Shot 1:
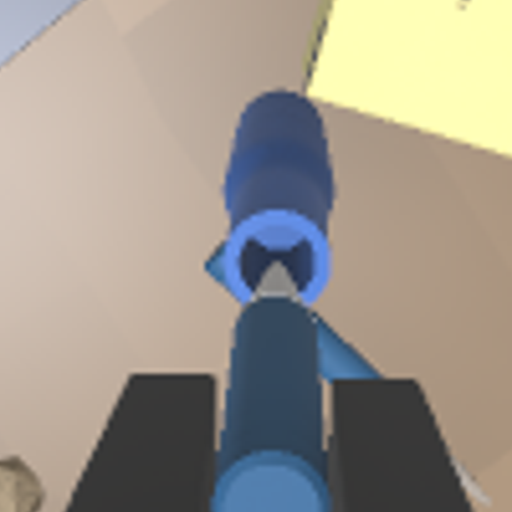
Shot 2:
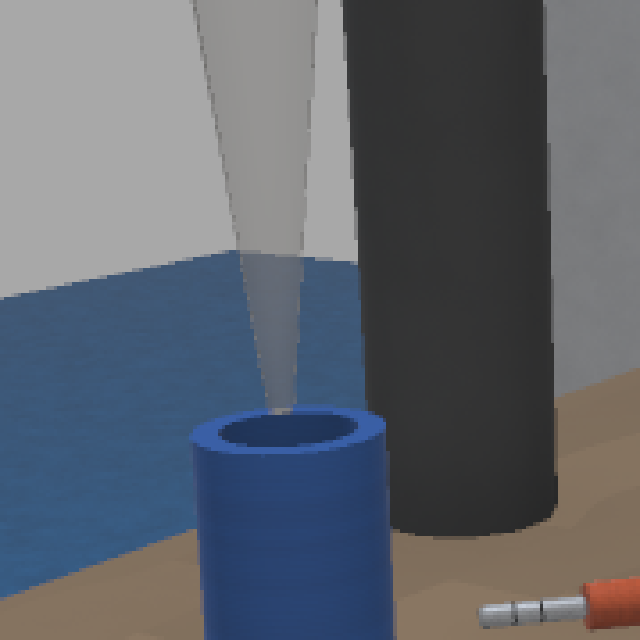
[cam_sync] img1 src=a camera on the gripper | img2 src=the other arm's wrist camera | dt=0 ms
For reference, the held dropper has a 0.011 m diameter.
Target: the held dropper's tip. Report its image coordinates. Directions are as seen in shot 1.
(277, 269)

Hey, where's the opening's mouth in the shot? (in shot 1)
(277, 263)

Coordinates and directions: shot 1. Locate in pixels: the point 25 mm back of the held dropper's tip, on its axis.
(276, 309)

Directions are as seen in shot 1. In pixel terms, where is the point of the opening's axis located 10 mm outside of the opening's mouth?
(276, 277)

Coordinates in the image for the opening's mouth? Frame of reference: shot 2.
(288, 429)

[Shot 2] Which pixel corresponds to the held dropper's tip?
(281, 410)

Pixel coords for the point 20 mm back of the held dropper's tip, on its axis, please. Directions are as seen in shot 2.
(266, 181)

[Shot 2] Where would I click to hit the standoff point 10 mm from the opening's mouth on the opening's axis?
(282, 316)

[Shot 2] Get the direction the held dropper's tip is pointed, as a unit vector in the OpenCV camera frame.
[0.03, 0.98, 0.22]

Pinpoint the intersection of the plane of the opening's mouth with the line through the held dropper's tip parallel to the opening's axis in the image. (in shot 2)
(282, 429)

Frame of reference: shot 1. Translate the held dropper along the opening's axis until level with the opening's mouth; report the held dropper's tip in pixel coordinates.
(277, 266)

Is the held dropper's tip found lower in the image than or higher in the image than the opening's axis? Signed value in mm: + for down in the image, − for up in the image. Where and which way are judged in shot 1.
0.6

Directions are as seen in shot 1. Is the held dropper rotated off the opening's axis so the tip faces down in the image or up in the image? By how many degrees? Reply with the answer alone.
0 degrees
